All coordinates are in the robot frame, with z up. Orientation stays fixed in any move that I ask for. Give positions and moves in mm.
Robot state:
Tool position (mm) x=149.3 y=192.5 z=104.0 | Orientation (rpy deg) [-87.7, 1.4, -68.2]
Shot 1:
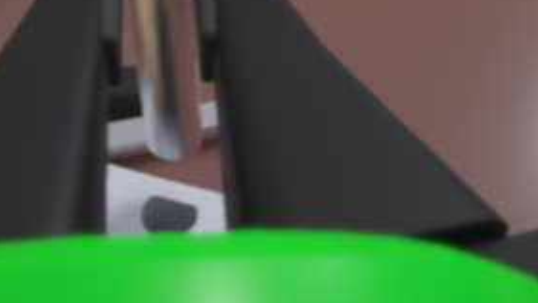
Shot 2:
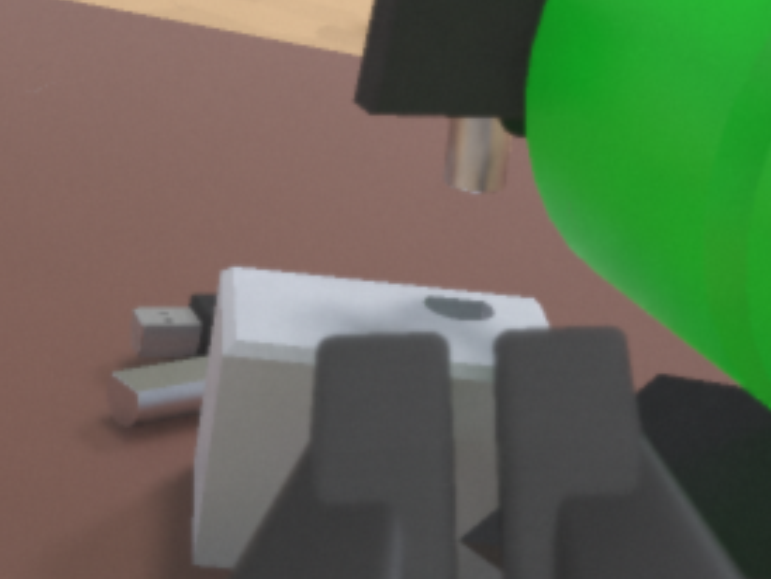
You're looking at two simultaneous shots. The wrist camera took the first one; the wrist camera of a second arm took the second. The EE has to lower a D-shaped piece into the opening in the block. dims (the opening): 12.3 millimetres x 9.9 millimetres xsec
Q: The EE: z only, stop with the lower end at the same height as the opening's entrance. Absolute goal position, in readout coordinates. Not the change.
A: x=149.3 y=192.5 z=83.5

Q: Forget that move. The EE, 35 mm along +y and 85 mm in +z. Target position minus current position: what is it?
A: x=0.0 y=35.0 z=85.0
